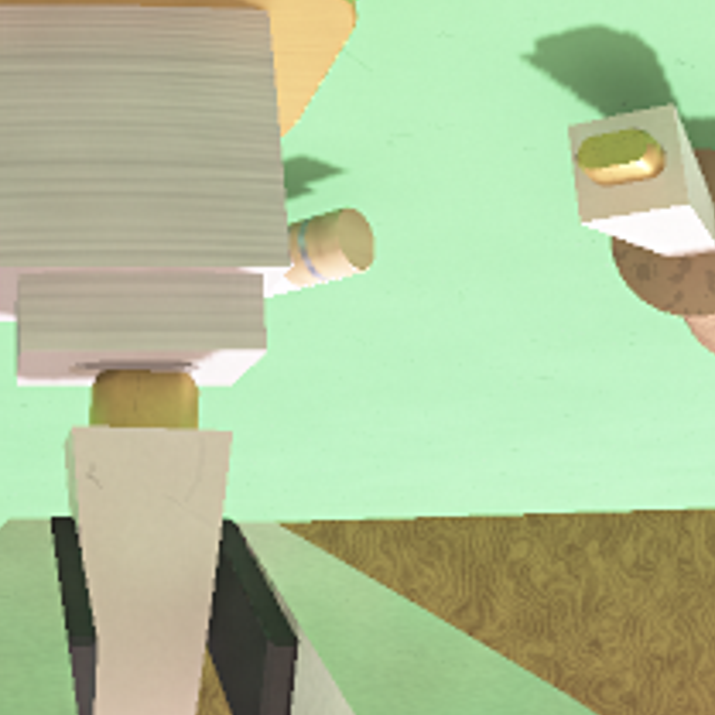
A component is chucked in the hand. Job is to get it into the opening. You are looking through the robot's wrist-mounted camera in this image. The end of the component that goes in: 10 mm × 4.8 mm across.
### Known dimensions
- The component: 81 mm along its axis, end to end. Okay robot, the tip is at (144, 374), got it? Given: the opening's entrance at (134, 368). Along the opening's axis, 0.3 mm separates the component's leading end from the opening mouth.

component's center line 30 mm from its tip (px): (139, 705)
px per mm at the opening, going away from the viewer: 2.1
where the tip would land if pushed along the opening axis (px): (144, 370)

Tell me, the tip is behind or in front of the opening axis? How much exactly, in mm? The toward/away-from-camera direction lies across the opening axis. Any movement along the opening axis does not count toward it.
behind, 1.3 mm

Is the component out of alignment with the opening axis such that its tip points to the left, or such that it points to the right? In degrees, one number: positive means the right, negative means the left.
2.2

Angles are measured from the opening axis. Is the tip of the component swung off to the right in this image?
Yes.

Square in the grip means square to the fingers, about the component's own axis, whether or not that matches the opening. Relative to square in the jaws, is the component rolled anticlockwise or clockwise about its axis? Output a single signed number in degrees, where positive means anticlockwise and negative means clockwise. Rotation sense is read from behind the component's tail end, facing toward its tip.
0.0
